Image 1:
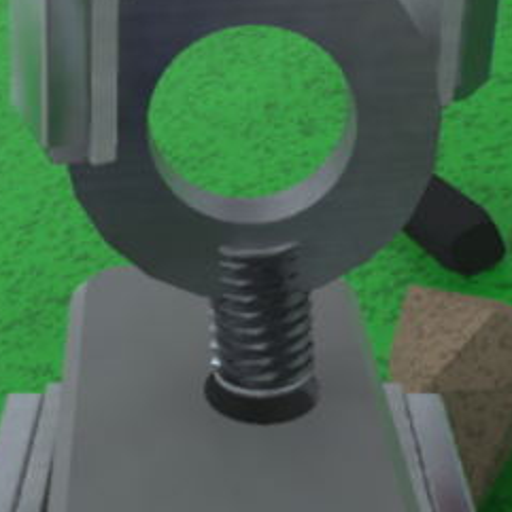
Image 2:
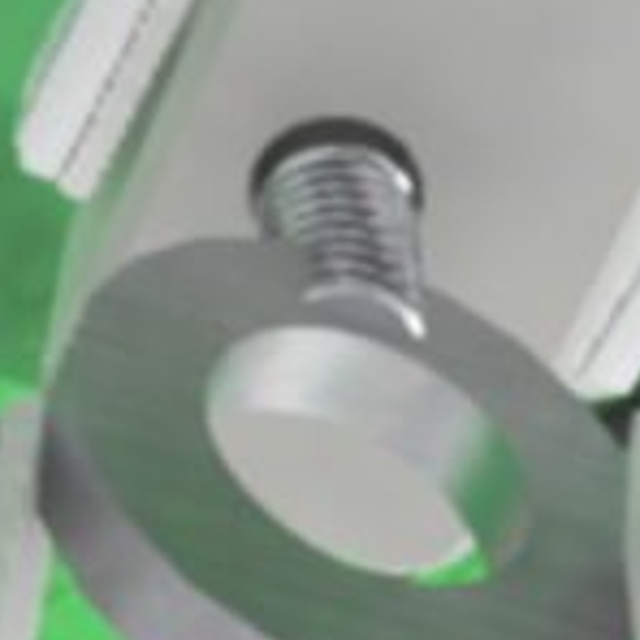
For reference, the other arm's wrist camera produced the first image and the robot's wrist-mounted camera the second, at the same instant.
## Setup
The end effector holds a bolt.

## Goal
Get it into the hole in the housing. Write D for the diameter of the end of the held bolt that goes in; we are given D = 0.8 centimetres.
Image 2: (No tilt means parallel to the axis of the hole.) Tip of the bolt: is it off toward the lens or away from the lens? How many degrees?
Toward the lens, 5°
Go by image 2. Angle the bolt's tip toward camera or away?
away
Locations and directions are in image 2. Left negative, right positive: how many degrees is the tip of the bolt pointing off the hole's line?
-2°
